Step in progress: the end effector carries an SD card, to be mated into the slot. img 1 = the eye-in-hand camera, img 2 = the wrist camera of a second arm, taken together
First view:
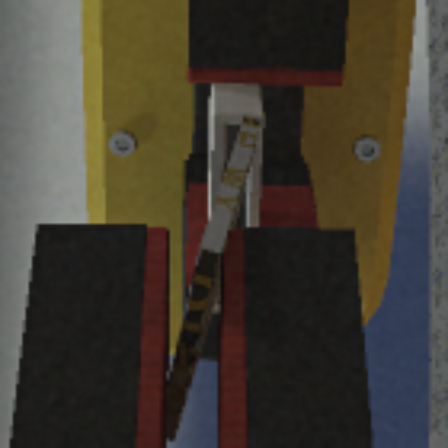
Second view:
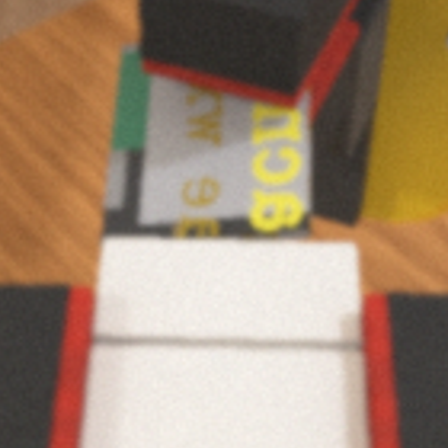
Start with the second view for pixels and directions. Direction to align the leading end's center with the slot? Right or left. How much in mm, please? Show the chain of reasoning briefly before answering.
Leading end at [204, 242], slot at [229, 259]
Gap along the axis ≈ 2.1 mm
Pushed straight in, it lands at [204, 255]
Its miss has a component of 25.2 px left
Scale that way ≈ 8.94 px/mm
Offset = 25.2 / 8.94 = 2.8 mm
Answer: 2.8 mm right
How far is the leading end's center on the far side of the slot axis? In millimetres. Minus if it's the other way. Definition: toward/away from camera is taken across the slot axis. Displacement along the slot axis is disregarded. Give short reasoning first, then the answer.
The second view: leading end at [204, 242], slot at [229, 259]
The first view: leading end at [231, 204], slot at [234, 217]
Let g be the gap along the axis, d the offset away from the second view's camera, and s the offset to the right in the second view
s ≈ -2.8 mm
In the second view it looks 1.8 mm out along the axis: 0.73 g - 0.68 d - 0.01 s = 1.8
In the first view it looks -0.3 mm across the axis (right is positive): 1.0 d - 0.06 s = -0.3
Solving: g = 2.0 mm, d = -0.5 mm
Answer: -0.5
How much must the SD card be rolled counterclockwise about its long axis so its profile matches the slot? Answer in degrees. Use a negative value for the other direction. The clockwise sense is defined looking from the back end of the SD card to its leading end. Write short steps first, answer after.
Across its leading end, its midline runs from [102, 251] to [310, 234]
Matched to the slot, that would run from [99, 240] to [310, 245]
So it's rolled about 11° clockwise
Answer: 11
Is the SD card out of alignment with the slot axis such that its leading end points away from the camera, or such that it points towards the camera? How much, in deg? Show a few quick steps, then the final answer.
Leading end at [204, 242]
20 mm back along its center line: [210, 109]
If it were straight, that would be at [209, 127]
The difference has a component of 19.5 px towards the camera
At about 6.13 px/mm, that's 19.5 / 6.13 = 3.2 mm
Its back end leans asin(3.2 / 20) = 9° that way, so its leading end points away from the camera
Answer: 9° away
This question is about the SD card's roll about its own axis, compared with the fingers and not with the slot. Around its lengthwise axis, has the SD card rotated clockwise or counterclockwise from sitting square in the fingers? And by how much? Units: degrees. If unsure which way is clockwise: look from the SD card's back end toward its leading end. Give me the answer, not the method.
11° clockwise
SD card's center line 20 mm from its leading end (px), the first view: [205, 288]
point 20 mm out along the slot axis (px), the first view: [238, 301]
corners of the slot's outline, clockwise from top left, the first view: [225, 126], [249, 126], [242, 302], [220, 301]
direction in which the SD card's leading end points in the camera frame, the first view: [0.18, -0.55, 0.82]
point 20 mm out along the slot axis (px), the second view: [232, 141]
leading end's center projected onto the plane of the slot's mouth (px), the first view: [231, 197]
